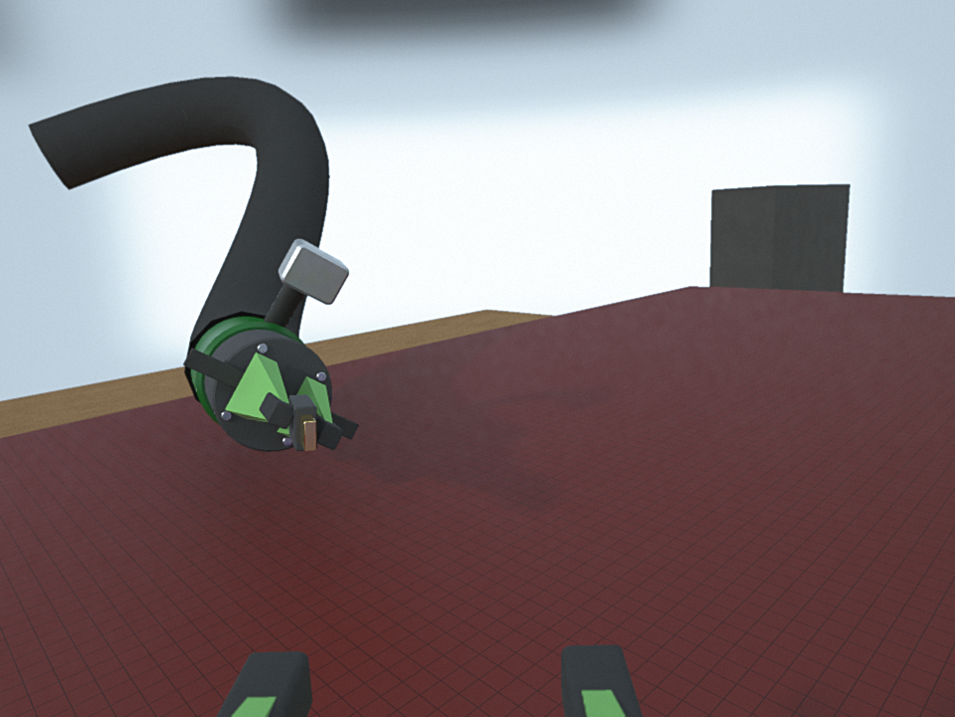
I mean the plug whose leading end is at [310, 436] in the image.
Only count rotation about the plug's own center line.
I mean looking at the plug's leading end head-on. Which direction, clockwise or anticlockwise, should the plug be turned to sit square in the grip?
Clockwise
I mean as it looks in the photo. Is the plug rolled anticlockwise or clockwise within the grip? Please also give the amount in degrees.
29 deg anticlockwise
